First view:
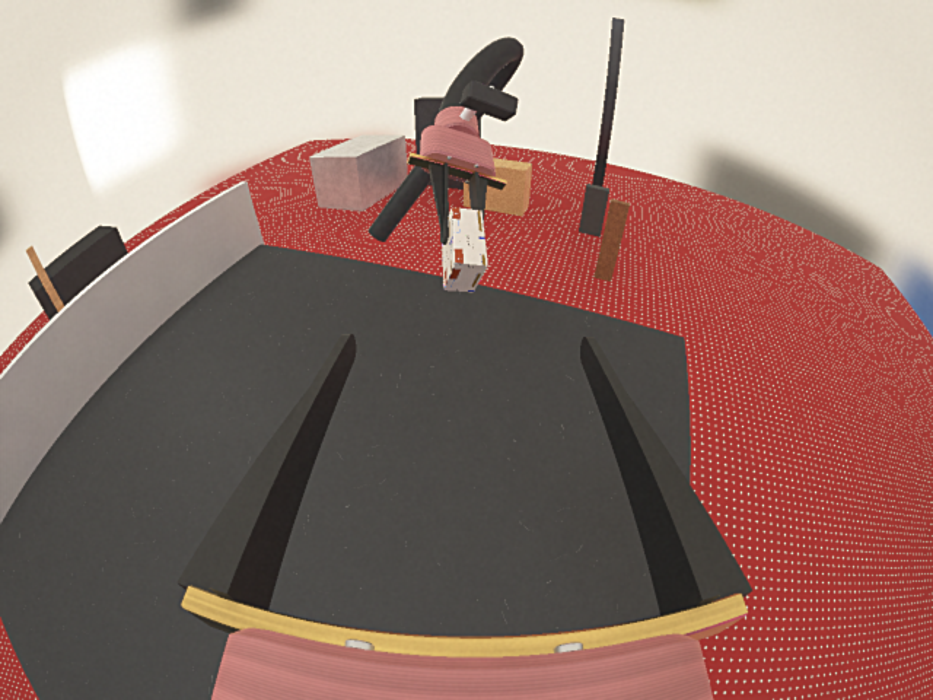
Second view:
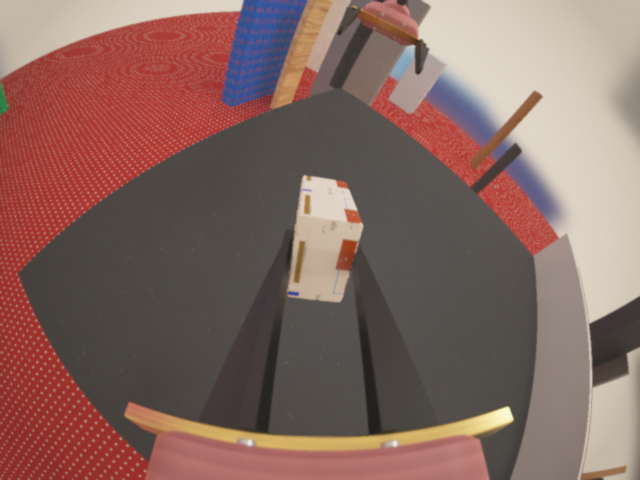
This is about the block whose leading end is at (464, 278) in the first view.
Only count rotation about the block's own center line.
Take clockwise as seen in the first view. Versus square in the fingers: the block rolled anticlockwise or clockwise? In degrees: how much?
9 degrees anticlockwise
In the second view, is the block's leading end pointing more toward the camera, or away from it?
Away
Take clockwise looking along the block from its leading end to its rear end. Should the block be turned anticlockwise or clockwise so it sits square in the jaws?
Clockwise
